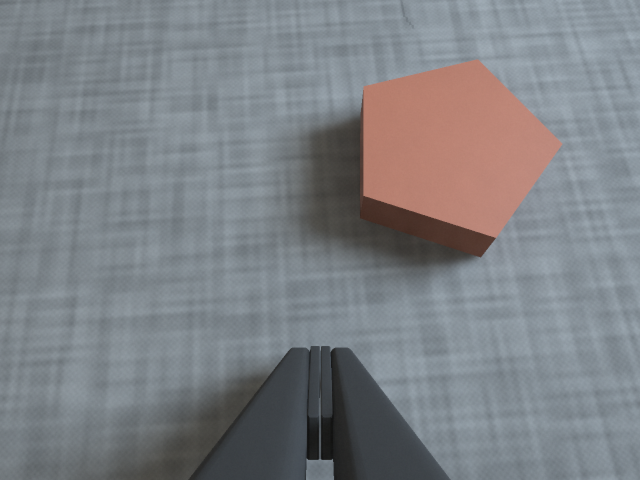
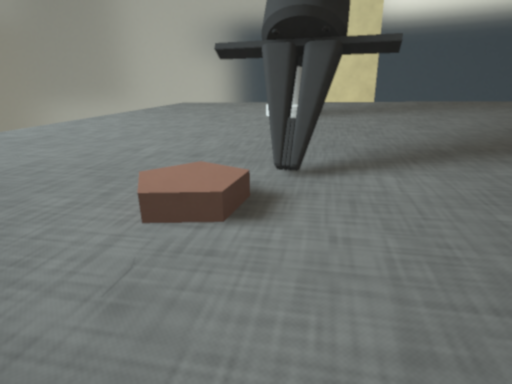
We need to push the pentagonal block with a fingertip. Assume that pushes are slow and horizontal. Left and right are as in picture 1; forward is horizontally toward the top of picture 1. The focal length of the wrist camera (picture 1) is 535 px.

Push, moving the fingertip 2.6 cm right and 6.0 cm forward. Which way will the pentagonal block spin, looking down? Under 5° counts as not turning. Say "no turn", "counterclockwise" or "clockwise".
clockwise

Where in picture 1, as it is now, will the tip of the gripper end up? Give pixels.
[408, 159]
